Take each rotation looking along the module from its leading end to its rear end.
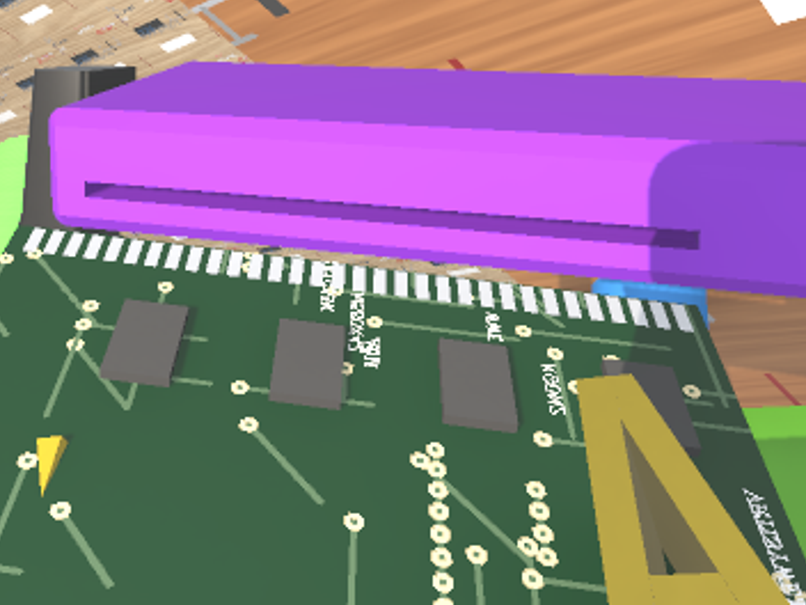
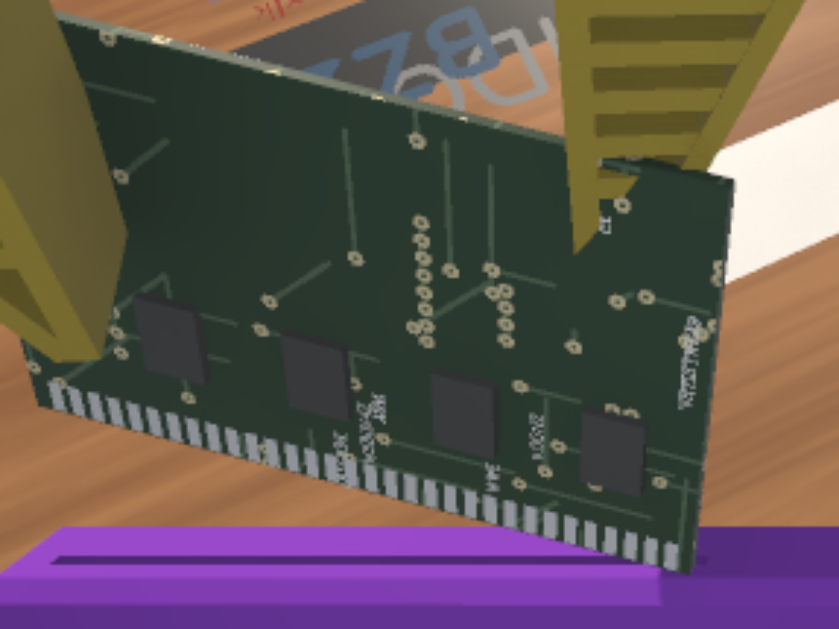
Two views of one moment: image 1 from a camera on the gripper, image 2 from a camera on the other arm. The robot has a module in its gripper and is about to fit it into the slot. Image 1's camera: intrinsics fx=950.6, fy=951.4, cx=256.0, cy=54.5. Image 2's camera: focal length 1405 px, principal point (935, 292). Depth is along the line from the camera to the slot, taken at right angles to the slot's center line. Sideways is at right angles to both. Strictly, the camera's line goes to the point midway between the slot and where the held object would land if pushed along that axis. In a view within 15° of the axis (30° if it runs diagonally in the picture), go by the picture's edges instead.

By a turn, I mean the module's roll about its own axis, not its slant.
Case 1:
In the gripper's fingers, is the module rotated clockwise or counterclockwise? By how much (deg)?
Counterclockwise, 23°
